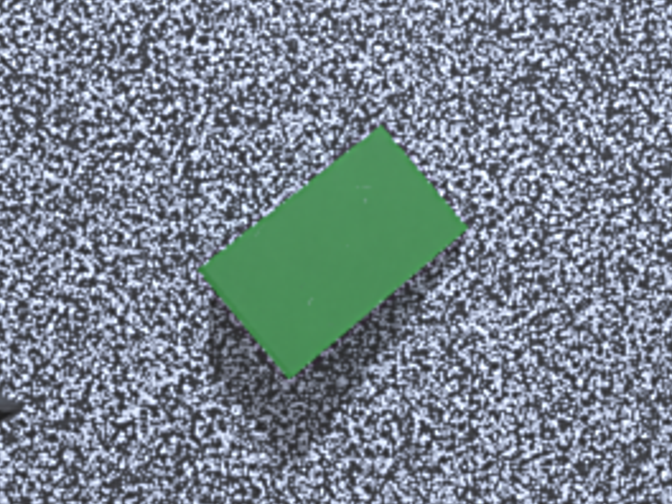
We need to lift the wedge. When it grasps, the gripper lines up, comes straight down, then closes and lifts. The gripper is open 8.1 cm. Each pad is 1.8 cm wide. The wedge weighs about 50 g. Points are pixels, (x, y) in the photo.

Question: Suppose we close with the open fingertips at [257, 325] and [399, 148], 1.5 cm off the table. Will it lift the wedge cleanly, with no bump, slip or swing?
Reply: No.
